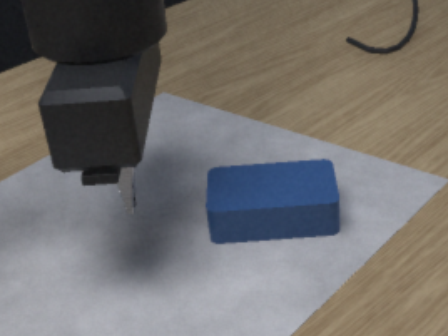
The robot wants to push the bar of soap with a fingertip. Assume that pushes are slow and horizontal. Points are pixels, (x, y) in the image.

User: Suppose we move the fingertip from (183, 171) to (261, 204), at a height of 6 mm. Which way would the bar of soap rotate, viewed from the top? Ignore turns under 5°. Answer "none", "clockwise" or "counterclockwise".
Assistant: counterclockwise
